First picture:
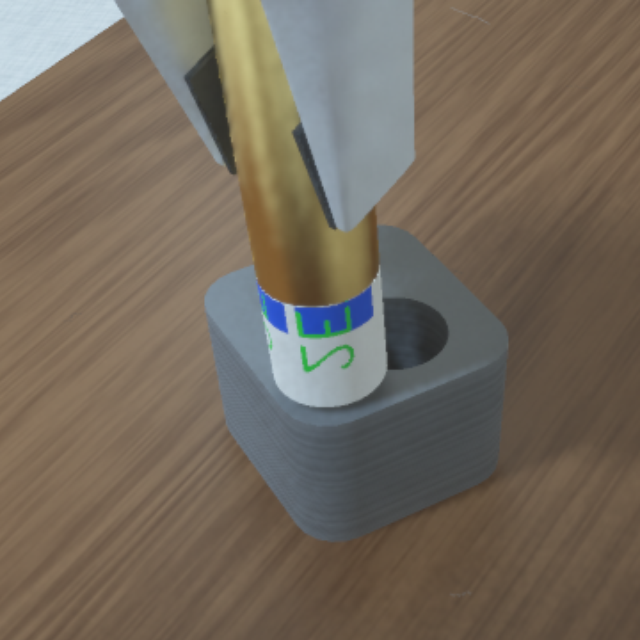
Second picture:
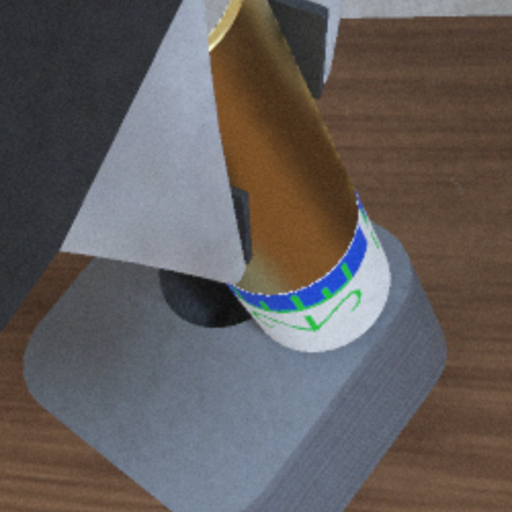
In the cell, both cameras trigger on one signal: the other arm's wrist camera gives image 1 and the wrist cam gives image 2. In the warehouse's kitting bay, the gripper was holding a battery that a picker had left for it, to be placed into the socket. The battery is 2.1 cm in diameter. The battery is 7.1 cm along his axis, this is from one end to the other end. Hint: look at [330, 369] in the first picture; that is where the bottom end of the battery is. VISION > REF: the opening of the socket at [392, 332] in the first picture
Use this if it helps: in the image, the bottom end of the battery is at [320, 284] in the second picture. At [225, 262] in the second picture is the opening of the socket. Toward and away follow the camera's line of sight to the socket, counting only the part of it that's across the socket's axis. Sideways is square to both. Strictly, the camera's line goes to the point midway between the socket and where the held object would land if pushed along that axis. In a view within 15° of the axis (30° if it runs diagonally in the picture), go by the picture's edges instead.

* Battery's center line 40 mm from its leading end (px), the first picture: [304, 166]
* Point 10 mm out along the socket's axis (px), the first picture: [391, 288]
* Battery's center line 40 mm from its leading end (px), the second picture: [236, 151]
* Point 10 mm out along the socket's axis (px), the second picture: [201, 233]
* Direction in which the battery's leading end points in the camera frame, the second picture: [0.20, 0.40, 0.89]
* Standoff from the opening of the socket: 1.5 mm
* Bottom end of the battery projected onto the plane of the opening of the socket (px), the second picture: [322, 289]
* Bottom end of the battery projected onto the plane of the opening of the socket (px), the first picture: [330, 375]
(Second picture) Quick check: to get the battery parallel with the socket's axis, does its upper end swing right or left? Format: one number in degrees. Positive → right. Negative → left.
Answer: 0
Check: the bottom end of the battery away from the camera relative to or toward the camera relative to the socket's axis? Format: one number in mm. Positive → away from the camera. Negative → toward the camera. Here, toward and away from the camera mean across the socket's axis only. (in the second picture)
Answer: -13.7
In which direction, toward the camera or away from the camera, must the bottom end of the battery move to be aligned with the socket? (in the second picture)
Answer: Away
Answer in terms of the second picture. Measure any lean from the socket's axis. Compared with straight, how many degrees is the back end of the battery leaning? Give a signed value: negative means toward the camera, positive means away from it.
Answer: -2°
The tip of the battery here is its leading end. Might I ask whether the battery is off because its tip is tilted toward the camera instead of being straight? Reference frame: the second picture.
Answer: No
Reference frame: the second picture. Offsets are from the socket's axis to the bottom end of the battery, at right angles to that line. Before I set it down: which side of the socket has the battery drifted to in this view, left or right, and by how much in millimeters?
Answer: Right, 9.4 millimeters
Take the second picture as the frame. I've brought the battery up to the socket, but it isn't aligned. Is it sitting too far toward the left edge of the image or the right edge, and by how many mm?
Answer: The right edge, 9.4 mm
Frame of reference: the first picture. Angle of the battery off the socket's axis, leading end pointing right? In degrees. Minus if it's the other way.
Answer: 2
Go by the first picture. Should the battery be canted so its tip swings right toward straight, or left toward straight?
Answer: Left
